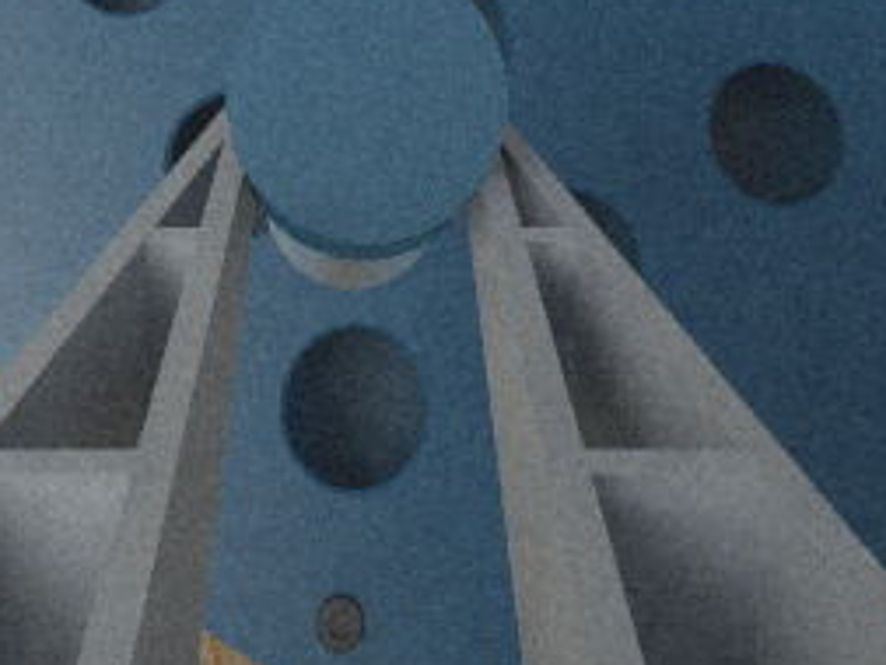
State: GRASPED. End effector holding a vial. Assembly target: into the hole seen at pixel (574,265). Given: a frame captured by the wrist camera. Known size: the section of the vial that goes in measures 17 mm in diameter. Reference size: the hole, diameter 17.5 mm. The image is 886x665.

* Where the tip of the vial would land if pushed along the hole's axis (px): (354, 214)
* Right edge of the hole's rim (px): (642, 265)
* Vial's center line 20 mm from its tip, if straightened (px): (351, 180)
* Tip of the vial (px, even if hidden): (352, 192)

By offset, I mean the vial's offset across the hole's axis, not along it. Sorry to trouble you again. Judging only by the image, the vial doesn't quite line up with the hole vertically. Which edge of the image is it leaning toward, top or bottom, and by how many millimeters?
Top, 6 mm

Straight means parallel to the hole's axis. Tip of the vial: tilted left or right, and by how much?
Left by 2°

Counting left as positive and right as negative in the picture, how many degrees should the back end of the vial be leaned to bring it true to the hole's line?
2°

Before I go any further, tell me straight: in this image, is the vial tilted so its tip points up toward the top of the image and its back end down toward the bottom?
No

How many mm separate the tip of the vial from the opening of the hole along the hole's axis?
Hard to tell when looking along the axis: probably 36 to 60 mm. A side view would settle it.
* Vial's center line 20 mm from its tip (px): (358, 153)
